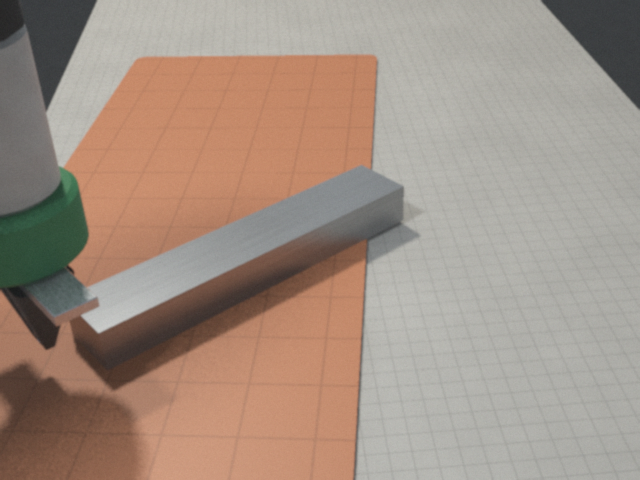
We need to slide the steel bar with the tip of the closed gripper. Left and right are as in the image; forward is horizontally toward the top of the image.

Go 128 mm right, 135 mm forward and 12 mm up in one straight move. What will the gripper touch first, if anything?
The steel bar
